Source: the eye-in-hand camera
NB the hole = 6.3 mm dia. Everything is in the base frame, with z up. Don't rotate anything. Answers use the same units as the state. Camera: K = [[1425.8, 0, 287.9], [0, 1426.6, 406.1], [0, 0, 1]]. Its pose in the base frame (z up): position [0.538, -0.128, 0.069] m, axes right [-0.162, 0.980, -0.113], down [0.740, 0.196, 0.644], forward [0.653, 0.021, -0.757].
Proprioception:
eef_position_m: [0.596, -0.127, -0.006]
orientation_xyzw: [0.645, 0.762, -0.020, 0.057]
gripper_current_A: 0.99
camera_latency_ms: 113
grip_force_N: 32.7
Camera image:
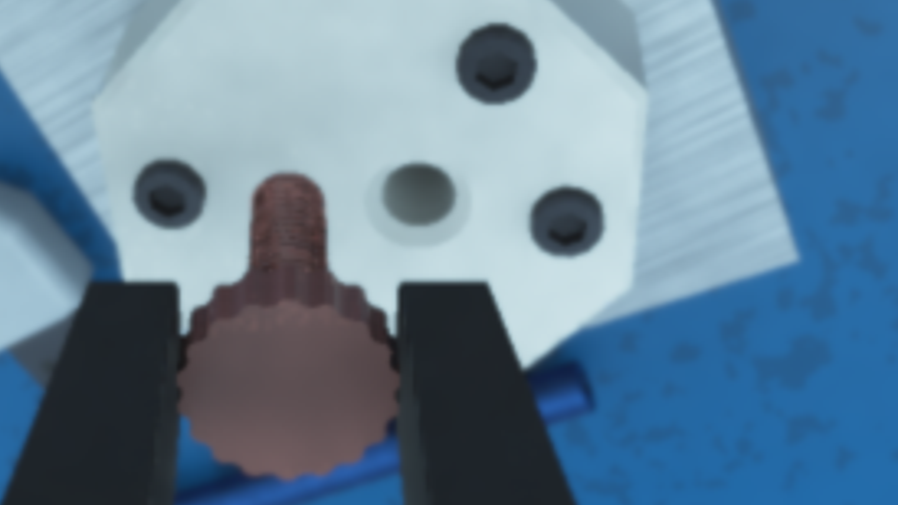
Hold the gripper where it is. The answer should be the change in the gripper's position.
[0.000, 0.000, 0.000]
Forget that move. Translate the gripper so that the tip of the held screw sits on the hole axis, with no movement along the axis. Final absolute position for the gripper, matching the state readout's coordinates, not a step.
[0.599, -0.117, -0.006]
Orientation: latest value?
[0.645, 0.762, -0.020, 0.057]
